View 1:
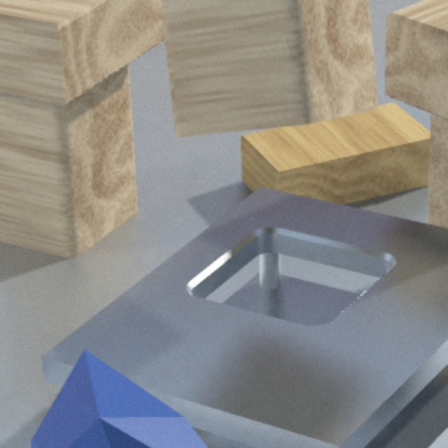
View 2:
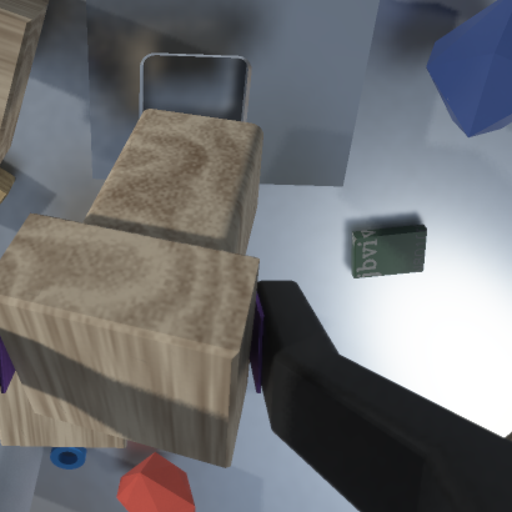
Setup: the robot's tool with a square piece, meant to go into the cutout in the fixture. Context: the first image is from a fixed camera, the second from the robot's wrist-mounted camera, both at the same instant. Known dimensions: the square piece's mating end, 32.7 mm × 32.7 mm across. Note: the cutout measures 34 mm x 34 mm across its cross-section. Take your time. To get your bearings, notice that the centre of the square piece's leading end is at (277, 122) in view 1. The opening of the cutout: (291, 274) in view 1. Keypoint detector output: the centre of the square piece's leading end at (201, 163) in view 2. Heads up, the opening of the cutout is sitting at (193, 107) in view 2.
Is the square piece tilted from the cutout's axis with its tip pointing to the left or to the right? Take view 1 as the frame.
right
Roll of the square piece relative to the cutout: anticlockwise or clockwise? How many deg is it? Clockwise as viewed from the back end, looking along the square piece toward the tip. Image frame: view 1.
2° anticlockwise
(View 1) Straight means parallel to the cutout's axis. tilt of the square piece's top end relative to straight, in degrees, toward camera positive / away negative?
-21°
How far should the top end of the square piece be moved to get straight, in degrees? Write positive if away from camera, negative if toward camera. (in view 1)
-21°
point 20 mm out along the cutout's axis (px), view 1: (290, 191)
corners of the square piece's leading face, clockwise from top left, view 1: (169, 138), (249, 121), (384, 107), (308, 124)
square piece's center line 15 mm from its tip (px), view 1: (269, 50)
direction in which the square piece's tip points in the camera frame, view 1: [0.14, 0.97, 0.21]
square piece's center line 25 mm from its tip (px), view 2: (176, 229)
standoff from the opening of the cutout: 36.0 mm
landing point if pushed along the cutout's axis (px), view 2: (196, 113)
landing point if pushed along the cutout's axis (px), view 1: (279, 274)
